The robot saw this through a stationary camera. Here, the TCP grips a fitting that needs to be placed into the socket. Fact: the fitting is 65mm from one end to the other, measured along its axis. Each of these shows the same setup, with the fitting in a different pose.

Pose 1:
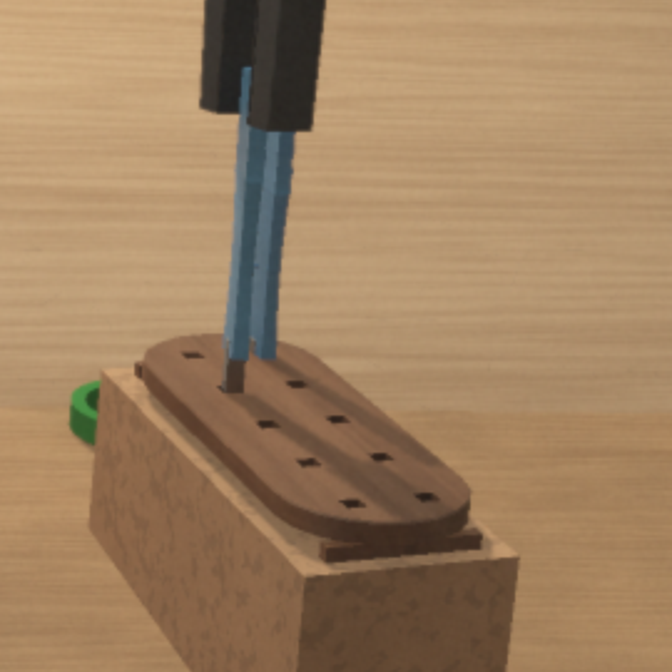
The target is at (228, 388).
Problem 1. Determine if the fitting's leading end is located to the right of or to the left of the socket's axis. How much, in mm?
right, 0.8 mm
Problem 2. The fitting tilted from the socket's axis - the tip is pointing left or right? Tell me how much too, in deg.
left, 0.1°
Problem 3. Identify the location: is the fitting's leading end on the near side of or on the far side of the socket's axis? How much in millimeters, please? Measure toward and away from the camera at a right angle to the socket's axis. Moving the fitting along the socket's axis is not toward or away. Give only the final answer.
near side, 2.0 mm
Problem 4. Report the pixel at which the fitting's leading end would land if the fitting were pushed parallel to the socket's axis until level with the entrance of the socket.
(232, 392)
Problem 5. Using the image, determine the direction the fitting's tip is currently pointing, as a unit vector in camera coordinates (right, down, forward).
[-0.09, 0.96, 0.27]

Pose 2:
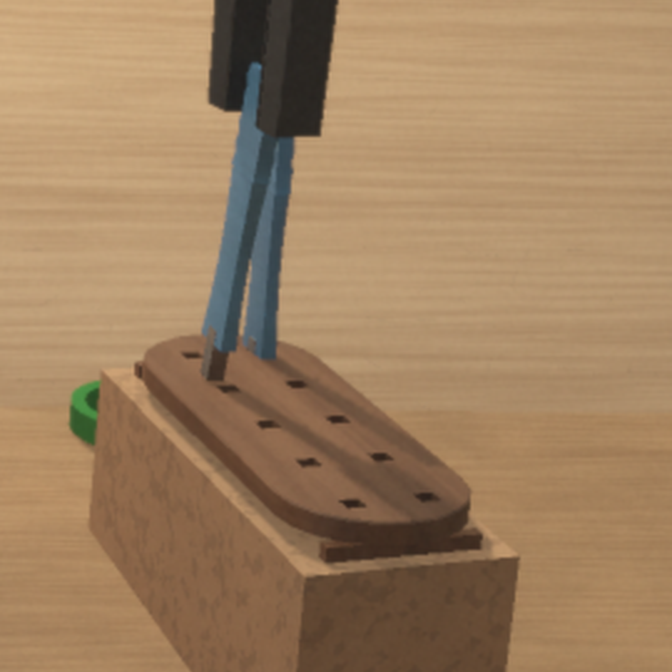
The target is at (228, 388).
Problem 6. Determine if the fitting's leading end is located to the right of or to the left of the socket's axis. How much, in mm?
left, 3.6 mm
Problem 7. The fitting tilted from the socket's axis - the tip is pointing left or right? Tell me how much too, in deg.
left, 6.2°
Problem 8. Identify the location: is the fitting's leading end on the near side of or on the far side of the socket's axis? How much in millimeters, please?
far side, 5.2 mm
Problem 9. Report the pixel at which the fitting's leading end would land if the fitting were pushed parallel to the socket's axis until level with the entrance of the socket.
(211, 379)
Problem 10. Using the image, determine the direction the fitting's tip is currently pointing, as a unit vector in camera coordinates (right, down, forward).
[-0.19, 0.91, 0.36]

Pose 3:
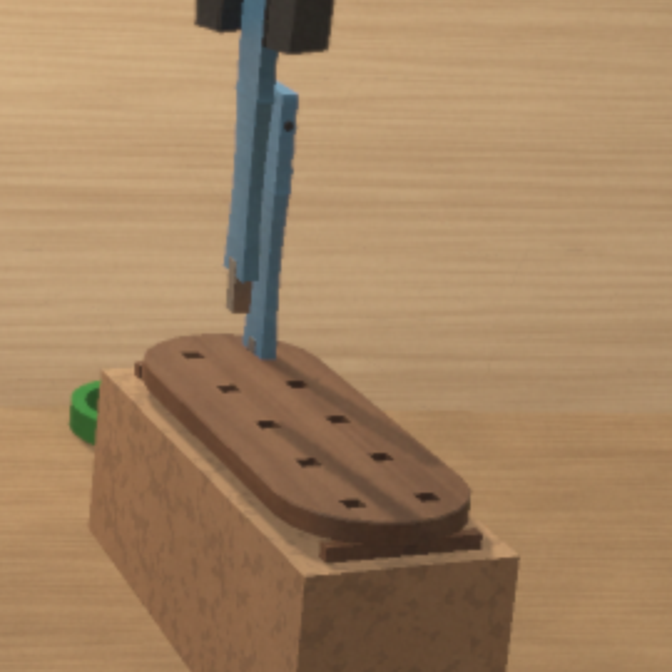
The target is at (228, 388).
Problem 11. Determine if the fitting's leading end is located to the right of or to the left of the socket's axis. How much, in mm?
right, 0.6 mm
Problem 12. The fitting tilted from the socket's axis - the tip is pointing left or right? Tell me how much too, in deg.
left, 0.2°
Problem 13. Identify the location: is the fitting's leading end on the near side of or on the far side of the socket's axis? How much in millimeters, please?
near side, 2.9 mm
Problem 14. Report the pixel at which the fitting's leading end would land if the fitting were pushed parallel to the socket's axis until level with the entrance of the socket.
(231, 393)
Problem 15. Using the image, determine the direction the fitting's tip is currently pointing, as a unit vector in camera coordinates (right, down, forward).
[-0.09, 0.93, 0.36]

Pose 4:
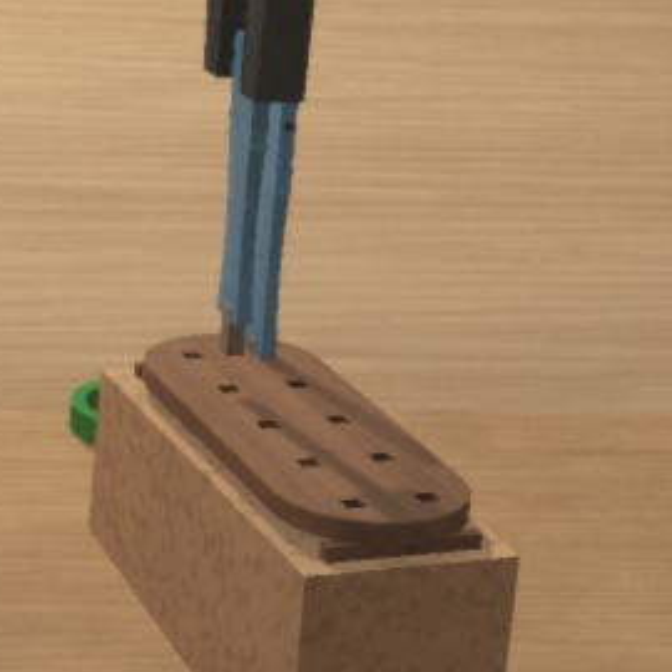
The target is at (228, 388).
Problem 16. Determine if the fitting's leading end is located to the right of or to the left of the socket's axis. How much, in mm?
0.0 mm
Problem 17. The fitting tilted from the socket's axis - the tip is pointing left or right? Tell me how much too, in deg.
0.0°
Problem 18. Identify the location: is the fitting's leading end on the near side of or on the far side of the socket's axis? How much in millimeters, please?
0.0 mm
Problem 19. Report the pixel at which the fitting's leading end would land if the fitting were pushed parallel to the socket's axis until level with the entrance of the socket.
(228, 388)
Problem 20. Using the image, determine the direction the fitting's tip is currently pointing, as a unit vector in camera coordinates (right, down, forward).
[-0.08, 0.93, 0.36]
